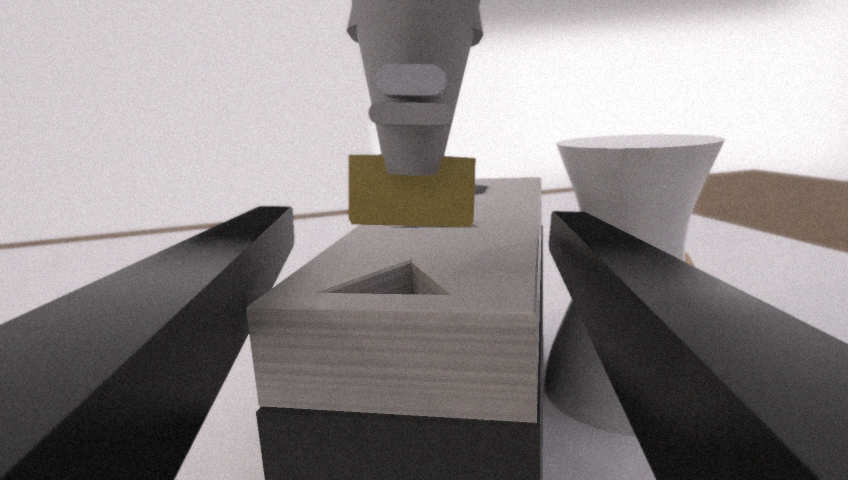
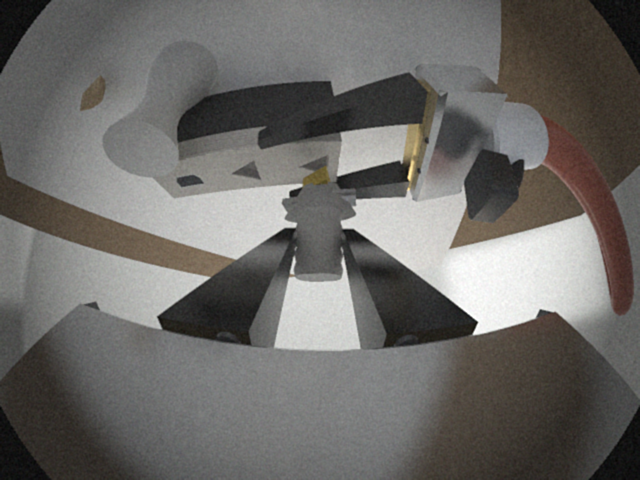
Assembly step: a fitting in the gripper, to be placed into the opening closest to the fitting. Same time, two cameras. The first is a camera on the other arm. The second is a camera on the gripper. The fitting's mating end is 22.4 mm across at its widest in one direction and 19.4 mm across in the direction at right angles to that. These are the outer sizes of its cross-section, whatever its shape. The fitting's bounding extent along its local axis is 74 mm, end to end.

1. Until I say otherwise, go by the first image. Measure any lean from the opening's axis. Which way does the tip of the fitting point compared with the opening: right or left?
Left

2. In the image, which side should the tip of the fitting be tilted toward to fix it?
Right

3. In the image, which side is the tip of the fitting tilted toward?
Left

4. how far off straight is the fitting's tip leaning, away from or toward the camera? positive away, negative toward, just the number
-4°

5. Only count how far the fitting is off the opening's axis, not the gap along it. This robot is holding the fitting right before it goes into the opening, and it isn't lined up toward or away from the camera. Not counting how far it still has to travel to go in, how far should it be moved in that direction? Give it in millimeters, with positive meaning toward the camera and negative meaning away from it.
-1.5 mm

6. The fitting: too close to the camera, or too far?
Too close

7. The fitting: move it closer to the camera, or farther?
Farther

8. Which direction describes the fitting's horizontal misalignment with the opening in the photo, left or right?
Right

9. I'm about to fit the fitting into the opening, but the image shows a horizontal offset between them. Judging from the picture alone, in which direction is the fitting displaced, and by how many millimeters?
Right, 3.9 mm.

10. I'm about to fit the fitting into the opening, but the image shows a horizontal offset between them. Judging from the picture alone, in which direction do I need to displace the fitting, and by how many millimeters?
Left, 3.9 mm.
